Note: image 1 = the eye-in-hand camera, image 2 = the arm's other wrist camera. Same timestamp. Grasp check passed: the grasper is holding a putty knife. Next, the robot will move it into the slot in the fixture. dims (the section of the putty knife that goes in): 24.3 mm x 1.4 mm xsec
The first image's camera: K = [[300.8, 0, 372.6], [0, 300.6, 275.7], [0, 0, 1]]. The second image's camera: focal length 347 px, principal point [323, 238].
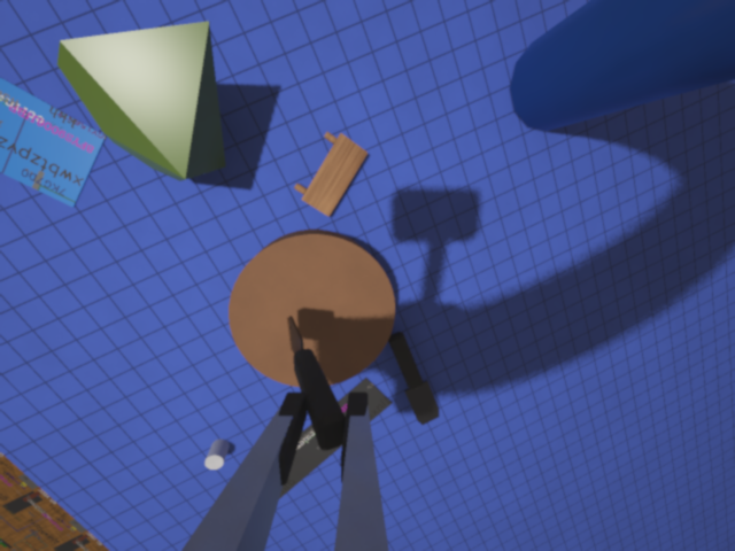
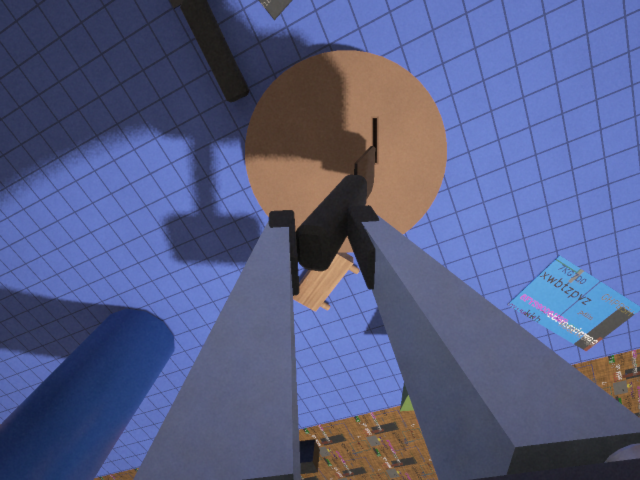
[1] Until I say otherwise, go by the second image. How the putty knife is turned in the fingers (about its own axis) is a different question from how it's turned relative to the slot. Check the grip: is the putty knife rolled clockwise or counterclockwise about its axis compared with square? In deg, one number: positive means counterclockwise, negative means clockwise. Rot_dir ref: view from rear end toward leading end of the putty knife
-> 0

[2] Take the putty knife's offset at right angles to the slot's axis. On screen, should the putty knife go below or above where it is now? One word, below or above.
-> above

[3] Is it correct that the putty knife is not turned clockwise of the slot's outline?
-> No

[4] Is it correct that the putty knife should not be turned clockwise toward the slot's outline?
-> Yes

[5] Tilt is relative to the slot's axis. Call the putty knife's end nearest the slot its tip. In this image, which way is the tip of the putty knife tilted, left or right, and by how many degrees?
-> Right, 13 degrees

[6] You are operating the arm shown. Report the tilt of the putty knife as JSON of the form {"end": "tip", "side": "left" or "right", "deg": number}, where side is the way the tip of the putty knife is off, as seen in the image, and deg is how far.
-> {"end": "tip", "side": "right", "deg": 13}

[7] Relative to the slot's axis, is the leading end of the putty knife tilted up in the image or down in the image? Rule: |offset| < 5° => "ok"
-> ok

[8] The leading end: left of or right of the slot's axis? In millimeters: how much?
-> 0 mm

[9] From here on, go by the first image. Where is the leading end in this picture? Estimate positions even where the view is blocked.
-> [290, 328]

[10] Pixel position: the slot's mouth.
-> [291, 334]

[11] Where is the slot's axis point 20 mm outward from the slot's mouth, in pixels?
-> [289, 347]

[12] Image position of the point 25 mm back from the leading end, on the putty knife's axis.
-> [296, 344]

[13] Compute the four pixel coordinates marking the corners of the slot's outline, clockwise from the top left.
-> [288, 318], [291, 318], [295, 349], [292, 350]

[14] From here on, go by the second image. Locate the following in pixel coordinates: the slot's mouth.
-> [374, 141]

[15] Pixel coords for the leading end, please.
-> [374, 165]

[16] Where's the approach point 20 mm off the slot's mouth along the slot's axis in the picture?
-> [376, 148]

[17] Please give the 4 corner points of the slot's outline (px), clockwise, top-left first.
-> [372, 118], [376, 118], [377, 163], [372, 163]

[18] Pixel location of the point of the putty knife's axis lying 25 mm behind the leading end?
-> [364, 177]

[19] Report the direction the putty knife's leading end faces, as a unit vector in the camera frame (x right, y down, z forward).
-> [0.30, -0.42, 0.85]

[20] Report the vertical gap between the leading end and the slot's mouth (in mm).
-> 14 mm

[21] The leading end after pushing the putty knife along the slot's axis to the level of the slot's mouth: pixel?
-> [372, 159]

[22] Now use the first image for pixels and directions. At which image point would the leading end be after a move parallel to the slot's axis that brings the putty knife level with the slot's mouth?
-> [291, 320]
